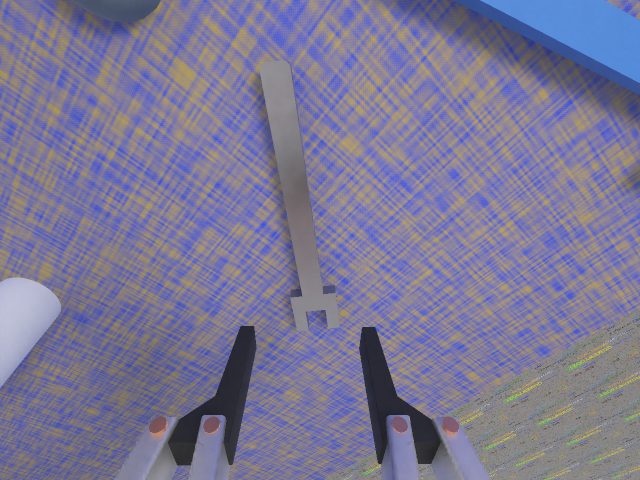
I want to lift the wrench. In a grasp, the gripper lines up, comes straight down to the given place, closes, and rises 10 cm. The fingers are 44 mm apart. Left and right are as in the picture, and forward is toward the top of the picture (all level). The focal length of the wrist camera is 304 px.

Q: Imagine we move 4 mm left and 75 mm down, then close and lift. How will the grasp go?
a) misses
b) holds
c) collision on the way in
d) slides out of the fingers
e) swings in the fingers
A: a

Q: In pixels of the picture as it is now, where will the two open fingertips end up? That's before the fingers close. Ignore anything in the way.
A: (268, 244) and (337, 246)
